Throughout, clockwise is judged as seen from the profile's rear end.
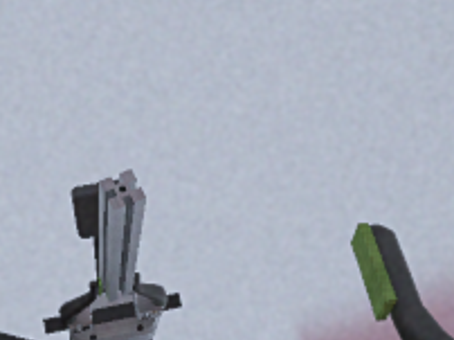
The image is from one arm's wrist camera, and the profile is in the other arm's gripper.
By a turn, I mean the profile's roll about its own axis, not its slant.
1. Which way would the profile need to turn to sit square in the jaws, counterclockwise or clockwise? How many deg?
12° counterclockwise
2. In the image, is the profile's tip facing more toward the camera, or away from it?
Toward
